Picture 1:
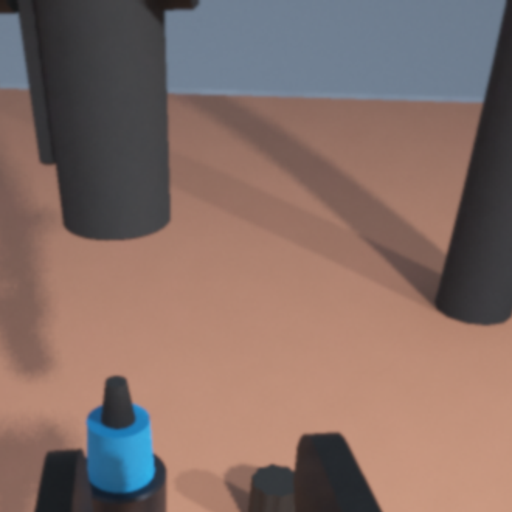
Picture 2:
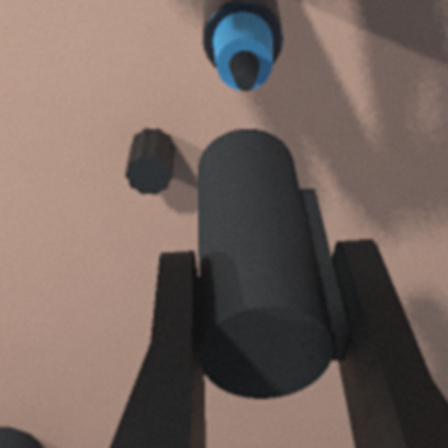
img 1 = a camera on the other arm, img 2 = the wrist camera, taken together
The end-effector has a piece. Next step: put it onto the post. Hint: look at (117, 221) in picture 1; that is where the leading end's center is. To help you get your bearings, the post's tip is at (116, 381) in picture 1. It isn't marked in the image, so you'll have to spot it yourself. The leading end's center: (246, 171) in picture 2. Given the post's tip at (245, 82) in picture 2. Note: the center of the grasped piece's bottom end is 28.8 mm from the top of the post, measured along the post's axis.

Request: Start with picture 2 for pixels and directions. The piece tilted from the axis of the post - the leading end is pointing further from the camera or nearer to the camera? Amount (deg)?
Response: 1 degree further
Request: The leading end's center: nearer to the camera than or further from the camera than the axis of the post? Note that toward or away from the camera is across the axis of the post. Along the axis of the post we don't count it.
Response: Further
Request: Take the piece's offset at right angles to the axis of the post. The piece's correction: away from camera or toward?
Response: Toward the camera.
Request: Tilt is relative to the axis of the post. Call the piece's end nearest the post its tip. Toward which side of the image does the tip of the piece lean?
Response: Left
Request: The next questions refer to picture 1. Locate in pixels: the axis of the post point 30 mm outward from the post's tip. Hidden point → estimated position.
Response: (107, 220)
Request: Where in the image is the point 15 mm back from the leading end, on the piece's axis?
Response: (109, 122)
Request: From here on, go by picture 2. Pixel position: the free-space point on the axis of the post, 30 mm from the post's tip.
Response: (250, 158)
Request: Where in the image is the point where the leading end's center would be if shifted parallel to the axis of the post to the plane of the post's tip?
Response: (242, 97)
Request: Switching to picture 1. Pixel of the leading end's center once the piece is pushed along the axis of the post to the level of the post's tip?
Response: (124, 372)
